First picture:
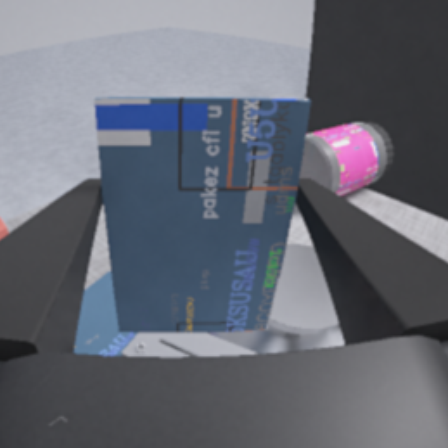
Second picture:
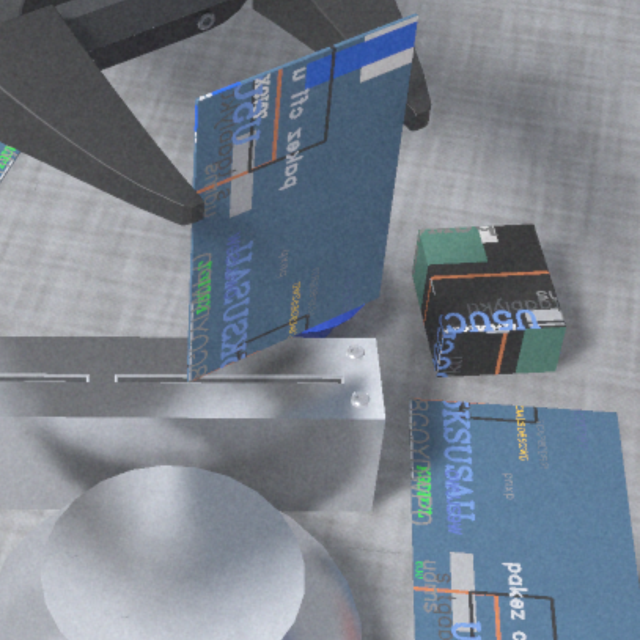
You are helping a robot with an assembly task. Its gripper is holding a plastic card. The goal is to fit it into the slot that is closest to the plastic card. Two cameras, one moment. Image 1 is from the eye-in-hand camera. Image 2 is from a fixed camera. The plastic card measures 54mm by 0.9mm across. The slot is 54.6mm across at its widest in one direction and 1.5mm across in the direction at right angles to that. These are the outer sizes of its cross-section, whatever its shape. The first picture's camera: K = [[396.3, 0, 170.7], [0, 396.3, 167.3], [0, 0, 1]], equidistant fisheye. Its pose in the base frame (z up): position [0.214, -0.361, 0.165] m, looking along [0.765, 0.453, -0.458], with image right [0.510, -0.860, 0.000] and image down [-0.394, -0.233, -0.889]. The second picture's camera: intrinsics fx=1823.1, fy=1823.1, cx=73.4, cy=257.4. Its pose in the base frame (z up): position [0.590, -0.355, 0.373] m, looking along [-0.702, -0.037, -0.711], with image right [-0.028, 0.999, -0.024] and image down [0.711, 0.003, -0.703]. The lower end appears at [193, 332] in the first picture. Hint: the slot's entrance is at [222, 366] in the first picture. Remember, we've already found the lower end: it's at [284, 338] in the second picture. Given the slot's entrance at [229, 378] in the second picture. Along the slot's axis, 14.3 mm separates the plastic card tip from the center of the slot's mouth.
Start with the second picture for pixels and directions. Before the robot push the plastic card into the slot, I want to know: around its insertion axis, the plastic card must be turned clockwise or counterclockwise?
Clockwise

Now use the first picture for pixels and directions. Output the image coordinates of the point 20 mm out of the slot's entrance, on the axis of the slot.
[227, 335]

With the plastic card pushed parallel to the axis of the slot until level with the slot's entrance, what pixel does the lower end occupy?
[192, 354]

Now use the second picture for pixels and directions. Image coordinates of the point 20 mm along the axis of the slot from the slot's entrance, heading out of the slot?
[232, 323]

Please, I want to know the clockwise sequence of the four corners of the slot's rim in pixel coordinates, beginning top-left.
[120, 375], [338, 377], [338, 381], [120, 380]

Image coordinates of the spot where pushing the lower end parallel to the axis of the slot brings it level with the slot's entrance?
[281, 378]

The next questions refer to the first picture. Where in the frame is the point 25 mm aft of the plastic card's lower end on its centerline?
[196, 283]

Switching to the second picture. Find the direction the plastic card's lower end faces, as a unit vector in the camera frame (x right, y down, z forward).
[0.02, 0.70, 0.71]
